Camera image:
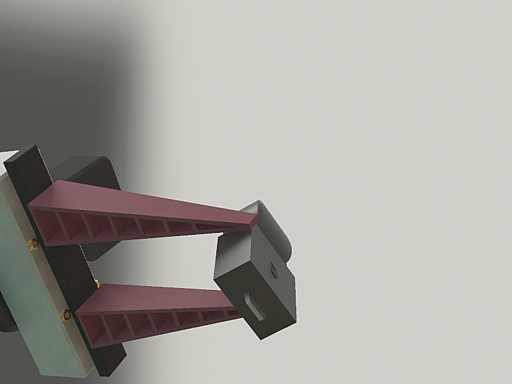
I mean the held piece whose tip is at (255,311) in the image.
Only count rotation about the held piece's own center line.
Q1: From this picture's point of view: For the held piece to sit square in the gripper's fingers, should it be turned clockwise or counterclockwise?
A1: clockwise
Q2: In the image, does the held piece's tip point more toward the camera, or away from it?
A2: toward
